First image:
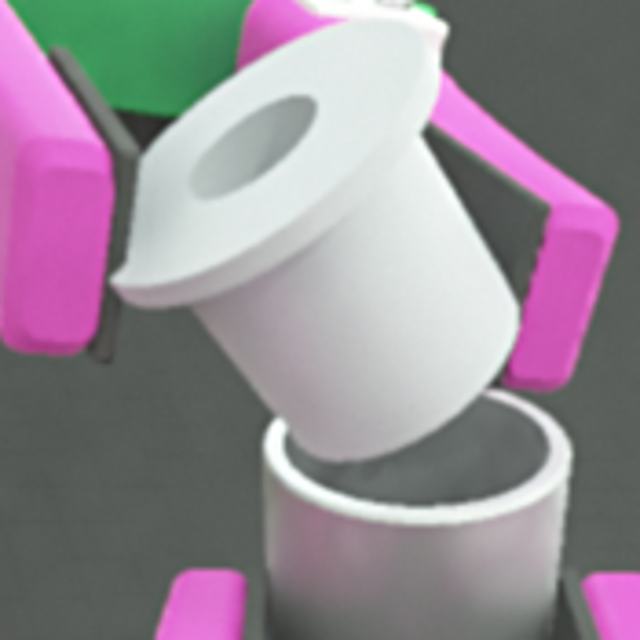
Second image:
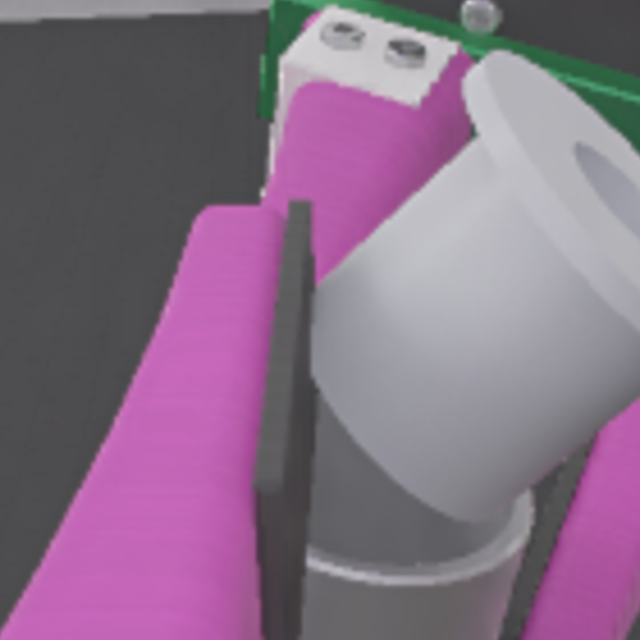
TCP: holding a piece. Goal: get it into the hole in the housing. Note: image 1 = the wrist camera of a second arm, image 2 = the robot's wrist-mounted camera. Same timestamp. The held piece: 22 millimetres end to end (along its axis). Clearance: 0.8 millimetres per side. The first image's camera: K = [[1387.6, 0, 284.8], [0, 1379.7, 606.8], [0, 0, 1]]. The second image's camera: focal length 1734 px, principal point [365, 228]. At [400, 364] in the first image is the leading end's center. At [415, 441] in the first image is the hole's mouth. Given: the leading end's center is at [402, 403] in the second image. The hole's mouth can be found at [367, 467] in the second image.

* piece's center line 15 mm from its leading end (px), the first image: [302, 222]
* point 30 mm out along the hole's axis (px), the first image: [429, 65]
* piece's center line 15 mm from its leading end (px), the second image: [554, 271]
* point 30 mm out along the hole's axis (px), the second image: [457, 102]
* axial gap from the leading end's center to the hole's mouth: 6.7 mm
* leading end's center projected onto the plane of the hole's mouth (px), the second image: [383, 478]
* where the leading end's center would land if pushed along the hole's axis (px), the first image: [397, 438]
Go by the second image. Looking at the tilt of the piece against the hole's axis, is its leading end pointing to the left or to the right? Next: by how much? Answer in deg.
32° left
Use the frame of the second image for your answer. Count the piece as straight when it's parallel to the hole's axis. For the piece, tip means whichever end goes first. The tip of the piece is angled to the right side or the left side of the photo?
It is angled to the left side.
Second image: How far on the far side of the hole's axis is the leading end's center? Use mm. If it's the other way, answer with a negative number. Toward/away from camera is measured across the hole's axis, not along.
-0.8
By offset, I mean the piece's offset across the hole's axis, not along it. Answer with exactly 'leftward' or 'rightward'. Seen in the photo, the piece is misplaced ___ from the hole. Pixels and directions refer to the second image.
rightward
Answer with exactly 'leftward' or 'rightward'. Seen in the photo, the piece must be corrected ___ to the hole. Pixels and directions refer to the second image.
leftward
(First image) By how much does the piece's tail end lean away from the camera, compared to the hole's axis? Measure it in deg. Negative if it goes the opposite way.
-13
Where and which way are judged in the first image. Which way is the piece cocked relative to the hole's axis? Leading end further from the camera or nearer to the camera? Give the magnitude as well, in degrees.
13° further
